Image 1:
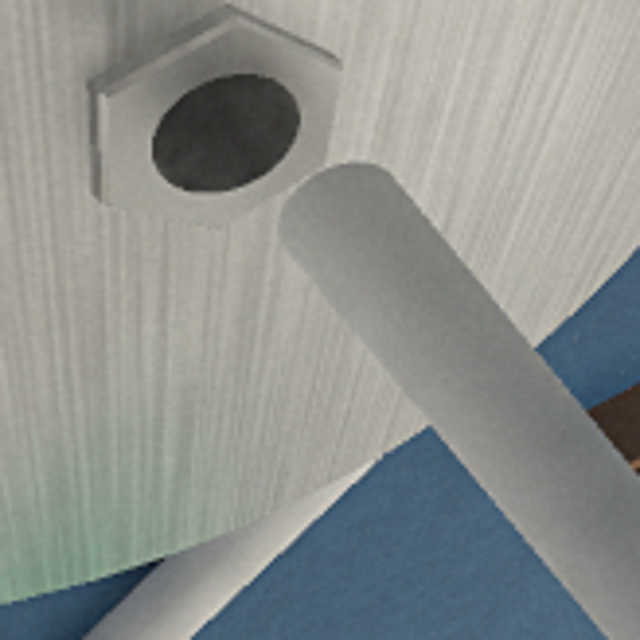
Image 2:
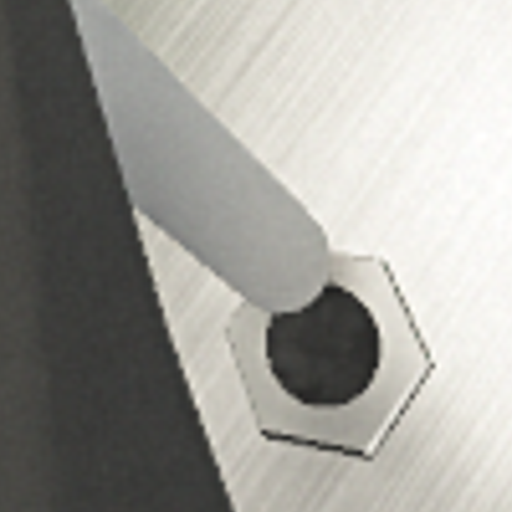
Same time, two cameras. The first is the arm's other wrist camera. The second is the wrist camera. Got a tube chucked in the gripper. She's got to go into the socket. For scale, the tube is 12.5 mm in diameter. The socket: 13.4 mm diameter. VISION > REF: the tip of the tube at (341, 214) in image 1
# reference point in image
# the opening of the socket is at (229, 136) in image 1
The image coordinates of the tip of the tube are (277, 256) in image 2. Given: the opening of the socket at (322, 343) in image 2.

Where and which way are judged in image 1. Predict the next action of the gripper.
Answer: Swing the tube's back end 4.2° further from the camera, pivoting on its tip. Shift the tube 3.2 mm to the left and 7.2 mm nearer to the camera. Then slide it straight in.
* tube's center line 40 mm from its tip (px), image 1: (608, 538)
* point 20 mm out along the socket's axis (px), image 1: (386, 321)
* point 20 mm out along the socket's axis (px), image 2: (256, 273)
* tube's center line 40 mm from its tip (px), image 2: (132, 122)
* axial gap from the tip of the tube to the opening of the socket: 6.3 mm
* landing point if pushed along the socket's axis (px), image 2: (297, 277)
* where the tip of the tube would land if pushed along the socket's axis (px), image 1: (294, 159)
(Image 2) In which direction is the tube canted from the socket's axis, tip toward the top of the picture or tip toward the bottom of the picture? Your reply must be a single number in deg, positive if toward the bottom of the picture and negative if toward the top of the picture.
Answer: -4.3
